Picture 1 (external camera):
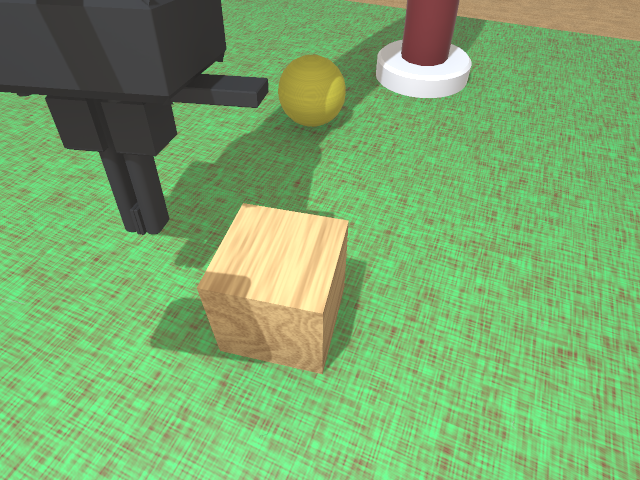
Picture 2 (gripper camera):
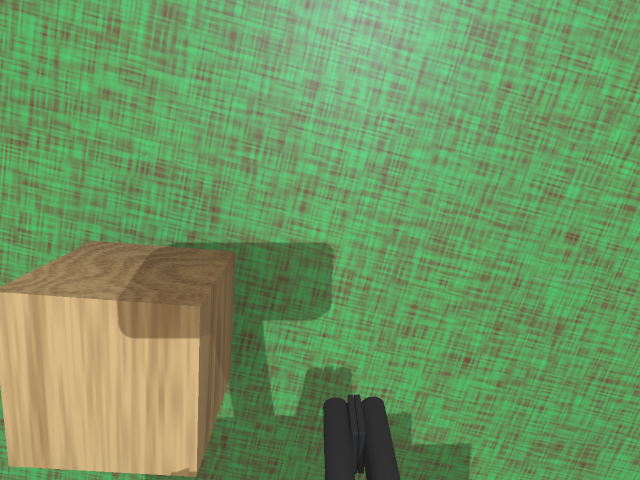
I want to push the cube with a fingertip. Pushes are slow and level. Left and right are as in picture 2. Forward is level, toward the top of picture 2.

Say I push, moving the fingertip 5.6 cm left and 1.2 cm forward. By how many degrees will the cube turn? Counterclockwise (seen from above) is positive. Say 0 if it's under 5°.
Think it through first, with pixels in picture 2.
The push goes from (353, 413) to (167, 381).
In picture 2, it goes mostly left.
The center of mass is at (138, 343). Projected to the push's height, it's at (114, 372).
The push's line passes through the center of mass.
Pushing left, through the center of mass, slides it with almost no turn.
Answer: 0

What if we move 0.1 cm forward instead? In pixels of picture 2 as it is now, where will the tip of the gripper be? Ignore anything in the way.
(353, 410)

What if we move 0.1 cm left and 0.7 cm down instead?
(347, 399)

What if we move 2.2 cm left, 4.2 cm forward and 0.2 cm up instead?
(275, 287)

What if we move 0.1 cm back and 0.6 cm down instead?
(351, 405)
